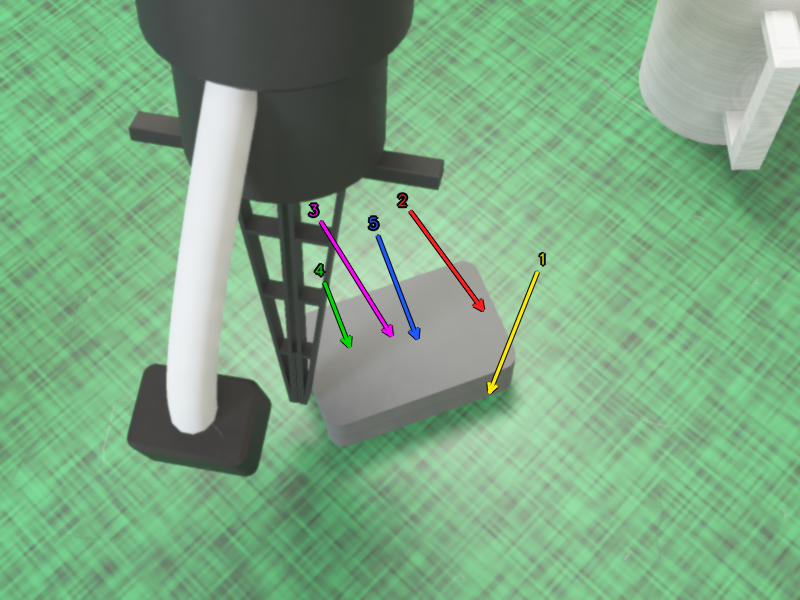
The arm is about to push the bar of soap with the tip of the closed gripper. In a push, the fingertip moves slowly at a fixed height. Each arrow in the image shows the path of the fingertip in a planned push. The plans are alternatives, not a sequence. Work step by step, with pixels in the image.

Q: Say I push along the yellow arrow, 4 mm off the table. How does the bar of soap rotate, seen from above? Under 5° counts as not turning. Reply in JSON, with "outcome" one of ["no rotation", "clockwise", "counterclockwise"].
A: Center of mass: (404, 352)
Path: (537, 272) to (489, 392)
Looking along the push, its line passes 38 mm left of the center of mass.
Pushing on the left turns it clockwise.
Answer: {"outcome": "clockwise"}

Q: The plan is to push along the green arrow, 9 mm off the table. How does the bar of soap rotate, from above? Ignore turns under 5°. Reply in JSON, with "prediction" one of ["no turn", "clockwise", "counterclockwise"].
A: Center of mass: (404, 352)
Path: (324, 283) to (349, 345)
Looking along the push, its line passes 20 mm right of the center of mass.
Pushing on the right turns it counterclockwise.
Answer: {"prediction": "counterclockwise"}
